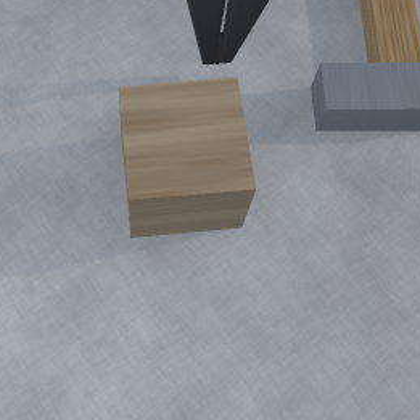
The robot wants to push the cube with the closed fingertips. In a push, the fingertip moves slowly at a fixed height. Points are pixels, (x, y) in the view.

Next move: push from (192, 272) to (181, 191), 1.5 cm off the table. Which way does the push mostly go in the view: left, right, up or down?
up

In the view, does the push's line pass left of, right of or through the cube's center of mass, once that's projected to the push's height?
Through it

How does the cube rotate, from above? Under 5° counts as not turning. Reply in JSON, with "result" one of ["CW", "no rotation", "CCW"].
{"result": "no rotation"}
